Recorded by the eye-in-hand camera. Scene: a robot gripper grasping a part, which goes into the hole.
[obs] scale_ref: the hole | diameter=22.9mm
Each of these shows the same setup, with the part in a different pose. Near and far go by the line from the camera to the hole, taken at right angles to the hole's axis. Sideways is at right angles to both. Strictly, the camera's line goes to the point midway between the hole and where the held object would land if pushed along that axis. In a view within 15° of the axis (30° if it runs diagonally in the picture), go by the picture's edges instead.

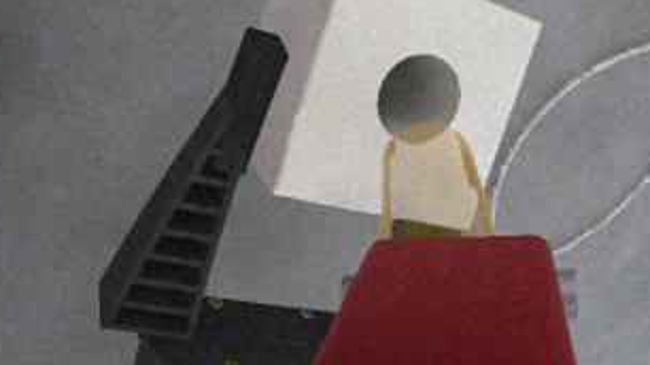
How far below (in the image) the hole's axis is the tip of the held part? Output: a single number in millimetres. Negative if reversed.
11.9
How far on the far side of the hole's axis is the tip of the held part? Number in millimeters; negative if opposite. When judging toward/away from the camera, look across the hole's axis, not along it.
-3.2
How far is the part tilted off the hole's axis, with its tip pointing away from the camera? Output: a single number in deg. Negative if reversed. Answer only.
17.2
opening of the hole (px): (420, 99)
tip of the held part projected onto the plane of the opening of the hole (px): (385, 135)

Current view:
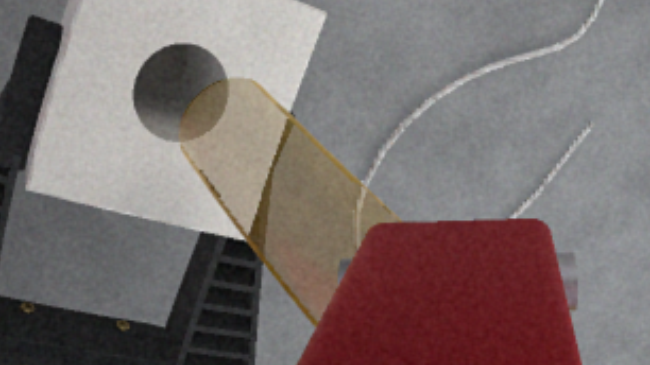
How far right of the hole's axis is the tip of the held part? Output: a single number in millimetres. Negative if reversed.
3.1
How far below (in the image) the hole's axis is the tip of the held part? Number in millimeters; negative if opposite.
0.0
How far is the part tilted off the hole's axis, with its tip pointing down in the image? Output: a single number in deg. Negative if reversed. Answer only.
-15.7
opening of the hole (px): (181, 93)
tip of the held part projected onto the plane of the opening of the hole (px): (194, 90)

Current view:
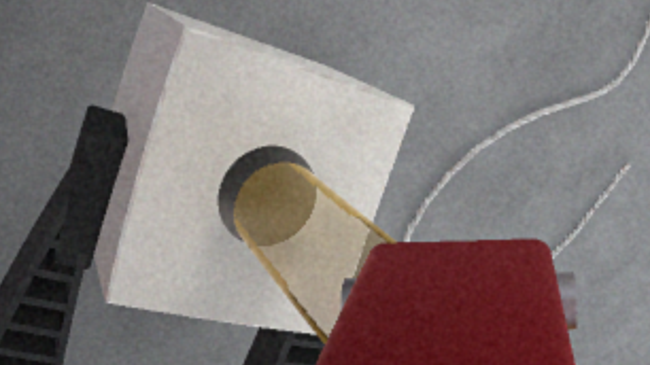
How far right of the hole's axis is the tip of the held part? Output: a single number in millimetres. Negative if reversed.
0.0
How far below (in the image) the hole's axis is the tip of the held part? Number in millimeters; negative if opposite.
0.0
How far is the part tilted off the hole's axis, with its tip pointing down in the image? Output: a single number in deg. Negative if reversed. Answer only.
0.0
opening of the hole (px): (268, 197)
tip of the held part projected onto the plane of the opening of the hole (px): (268, 197)

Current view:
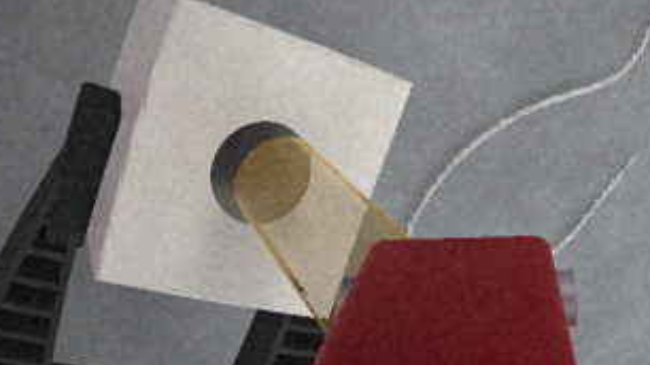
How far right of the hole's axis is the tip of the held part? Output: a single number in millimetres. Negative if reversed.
1.9
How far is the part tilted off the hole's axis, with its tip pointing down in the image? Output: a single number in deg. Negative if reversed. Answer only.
-4.1
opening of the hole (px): (261, 173)
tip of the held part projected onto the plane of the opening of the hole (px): (270, 172)

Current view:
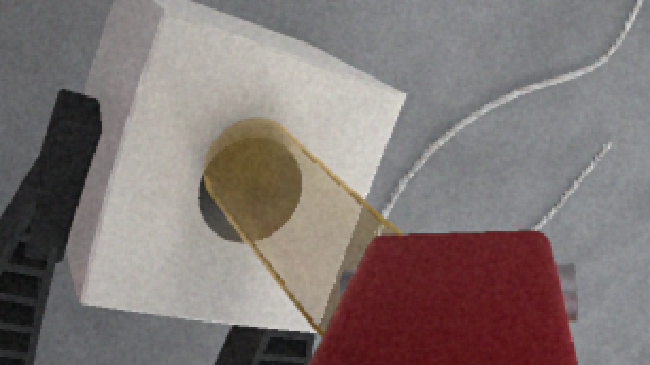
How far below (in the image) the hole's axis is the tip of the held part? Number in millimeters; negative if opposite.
-6.6
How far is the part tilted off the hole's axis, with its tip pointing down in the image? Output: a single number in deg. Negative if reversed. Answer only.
-4.9
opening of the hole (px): (251, 191)
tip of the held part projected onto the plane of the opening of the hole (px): (247, 161)

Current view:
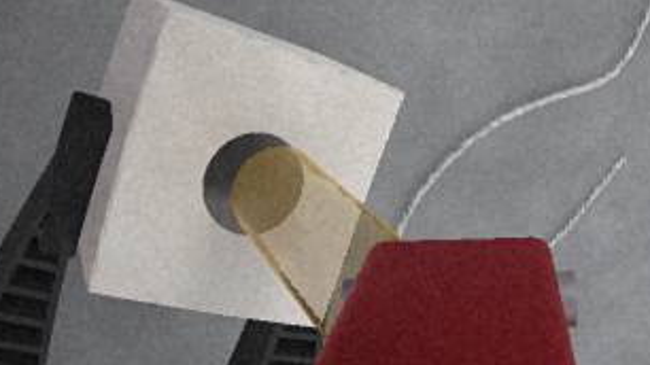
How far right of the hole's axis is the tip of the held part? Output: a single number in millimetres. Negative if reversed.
2.9
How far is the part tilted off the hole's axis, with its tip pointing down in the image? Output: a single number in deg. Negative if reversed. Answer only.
-2.0
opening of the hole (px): (253, 184)
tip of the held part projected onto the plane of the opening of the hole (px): (266, 182)

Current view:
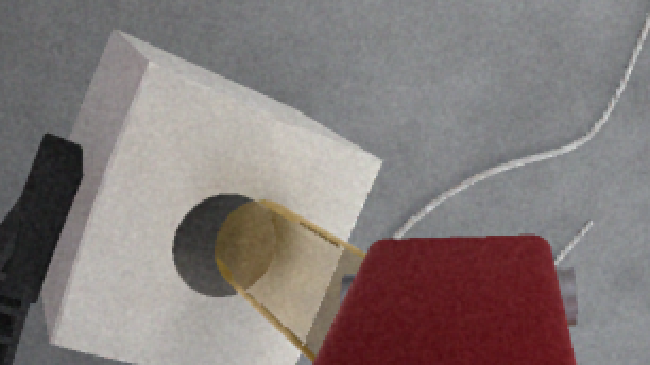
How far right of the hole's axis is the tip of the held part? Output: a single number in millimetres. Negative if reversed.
6.8
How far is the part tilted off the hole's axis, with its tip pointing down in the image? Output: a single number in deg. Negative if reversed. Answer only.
5.3
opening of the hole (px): (225, 246)
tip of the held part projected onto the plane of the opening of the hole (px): (256, 243)

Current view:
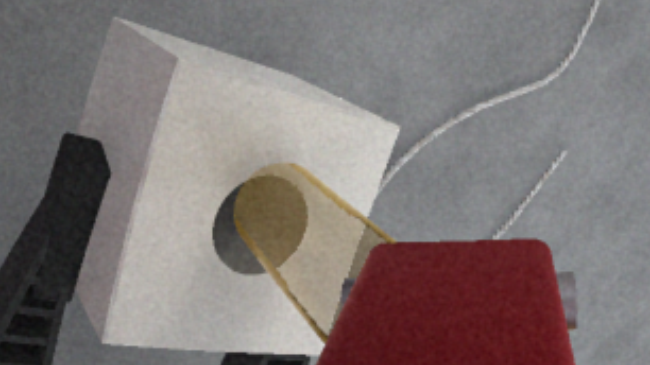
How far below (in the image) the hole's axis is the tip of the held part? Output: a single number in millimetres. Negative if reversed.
-5.4
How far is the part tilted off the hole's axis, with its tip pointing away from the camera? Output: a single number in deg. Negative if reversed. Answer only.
7.3
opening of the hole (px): (261, 226)
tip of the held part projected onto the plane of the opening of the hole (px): (270, 201)
